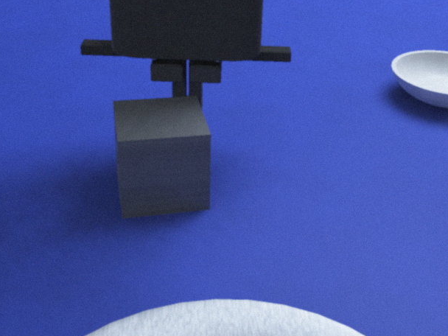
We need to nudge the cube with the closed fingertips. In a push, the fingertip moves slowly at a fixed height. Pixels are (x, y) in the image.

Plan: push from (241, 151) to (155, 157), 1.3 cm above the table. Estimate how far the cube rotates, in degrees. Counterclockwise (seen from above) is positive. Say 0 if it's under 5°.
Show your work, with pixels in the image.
In the image, it goes mostly left.
The center of mass is at (160, 154). Projected to the push's height, it's at (161, 170).
The push's line passes above the center of mass.
Pushing left, above the center of mass, turns it counterclockwise.
Answer: 30
